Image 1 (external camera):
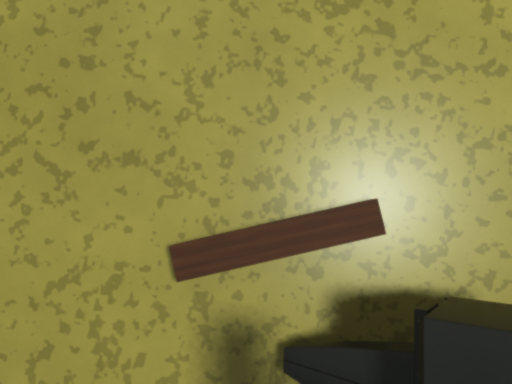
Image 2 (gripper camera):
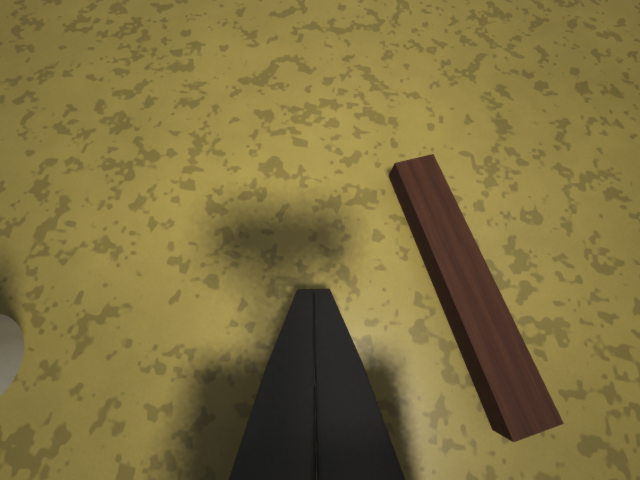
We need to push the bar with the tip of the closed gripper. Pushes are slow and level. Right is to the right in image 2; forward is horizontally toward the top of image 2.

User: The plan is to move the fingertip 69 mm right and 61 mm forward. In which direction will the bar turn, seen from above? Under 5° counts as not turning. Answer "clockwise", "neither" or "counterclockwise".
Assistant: clockwise

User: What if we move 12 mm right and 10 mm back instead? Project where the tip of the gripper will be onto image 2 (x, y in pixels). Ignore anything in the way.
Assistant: (340, 316)

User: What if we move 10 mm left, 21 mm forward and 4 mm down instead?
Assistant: (292, 252)

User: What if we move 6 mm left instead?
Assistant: (300, 294)
